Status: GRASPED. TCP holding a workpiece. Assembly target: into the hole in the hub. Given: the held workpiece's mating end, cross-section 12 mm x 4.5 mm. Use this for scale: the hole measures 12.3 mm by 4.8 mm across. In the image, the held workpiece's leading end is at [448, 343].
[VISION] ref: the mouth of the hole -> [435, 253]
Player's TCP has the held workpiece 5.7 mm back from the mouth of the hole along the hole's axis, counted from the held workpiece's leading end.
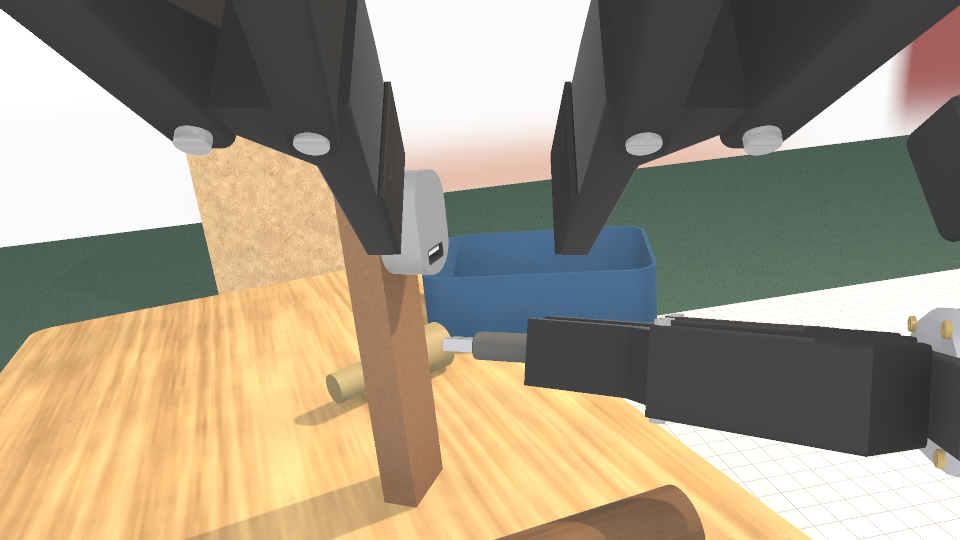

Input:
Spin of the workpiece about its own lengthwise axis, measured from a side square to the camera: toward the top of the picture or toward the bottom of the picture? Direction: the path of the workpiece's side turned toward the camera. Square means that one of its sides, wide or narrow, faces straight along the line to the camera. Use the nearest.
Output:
down
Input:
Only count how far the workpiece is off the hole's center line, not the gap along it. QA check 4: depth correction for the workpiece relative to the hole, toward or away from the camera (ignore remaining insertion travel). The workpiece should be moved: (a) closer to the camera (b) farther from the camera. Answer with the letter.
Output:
a
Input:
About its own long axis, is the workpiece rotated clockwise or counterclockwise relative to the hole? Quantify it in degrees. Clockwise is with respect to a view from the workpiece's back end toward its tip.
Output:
20 degrees clockwise
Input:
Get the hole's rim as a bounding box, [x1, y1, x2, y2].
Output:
[428, 242, 443, 264]
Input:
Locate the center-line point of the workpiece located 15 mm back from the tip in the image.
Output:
[486, 345]
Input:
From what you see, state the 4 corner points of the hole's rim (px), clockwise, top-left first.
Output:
[428, 251], [441, 242], [443, 254], [429, 264]
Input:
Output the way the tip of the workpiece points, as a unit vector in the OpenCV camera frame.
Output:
[-0.93, -0.02, 0.36]
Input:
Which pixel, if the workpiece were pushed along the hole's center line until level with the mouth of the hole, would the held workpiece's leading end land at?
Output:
[434, 342]
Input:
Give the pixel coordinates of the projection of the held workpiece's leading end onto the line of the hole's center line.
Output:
[450, 253]
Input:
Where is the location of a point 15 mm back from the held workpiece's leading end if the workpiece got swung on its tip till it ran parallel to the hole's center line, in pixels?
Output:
[486, 345]
